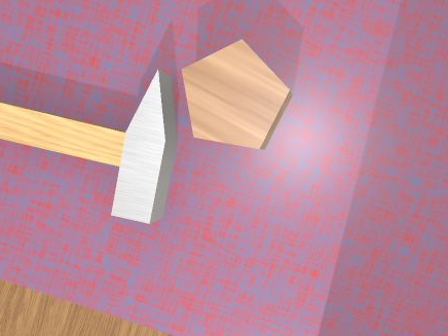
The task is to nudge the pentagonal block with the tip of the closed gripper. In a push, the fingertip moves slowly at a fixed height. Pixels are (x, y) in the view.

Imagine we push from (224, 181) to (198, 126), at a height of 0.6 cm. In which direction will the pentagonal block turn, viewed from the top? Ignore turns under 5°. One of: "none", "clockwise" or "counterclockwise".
clockwise
